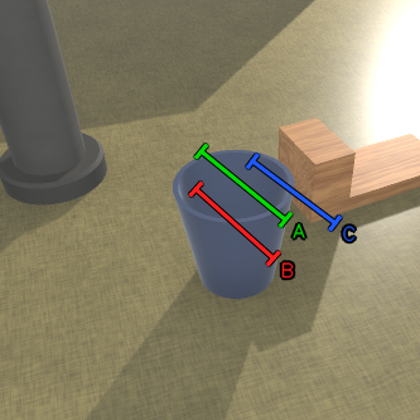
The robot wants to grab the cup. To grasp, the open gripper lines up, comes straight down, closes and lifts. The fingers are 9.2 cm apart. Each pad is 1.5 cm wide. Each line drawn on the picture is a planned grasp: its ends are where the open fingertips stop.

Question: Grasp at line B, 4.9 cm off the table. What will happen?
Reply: It's held firmly, and lifts cleanly.
